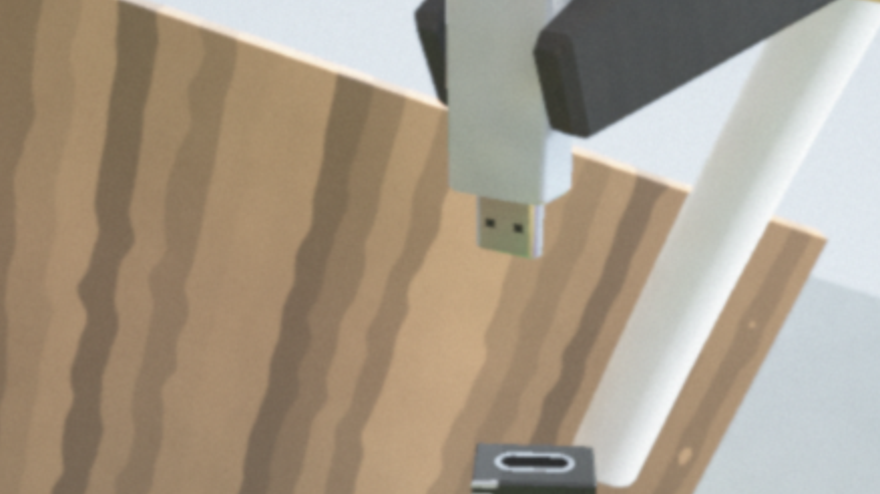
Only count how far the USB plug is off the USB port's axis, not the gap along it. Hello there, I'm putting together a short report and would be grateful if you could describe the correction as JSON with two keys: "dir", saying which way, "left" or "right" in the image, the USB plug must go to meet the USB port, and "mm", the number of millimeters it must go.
{"dir": "right", "mm": 3.9}

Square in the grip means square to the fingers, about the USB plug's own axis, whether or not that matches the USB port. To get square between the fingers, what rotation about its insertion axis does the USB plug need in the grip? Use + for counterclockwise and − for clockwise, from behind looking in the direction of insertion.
-14°

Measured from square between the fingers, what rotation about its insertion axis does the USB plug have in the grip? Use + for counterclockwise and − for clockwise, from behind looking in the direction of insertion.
14°

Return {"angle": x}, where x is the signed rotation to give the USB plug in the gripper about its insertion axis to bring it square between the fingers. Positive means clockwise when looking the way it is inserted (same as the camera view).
{"angle": 14}

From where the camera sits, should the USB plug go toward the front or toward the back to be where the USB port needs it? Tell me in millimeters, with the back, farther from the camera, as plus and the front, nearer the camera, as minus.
-2.1 mm

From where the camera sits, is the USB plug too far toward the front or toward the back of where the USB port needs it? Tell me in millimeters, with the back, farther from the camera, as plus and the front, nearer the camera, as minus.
+2.1 mm

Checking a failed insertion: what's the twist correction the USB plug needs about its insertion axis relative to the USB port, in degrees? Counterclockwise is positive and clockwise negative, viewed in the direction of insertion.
26°
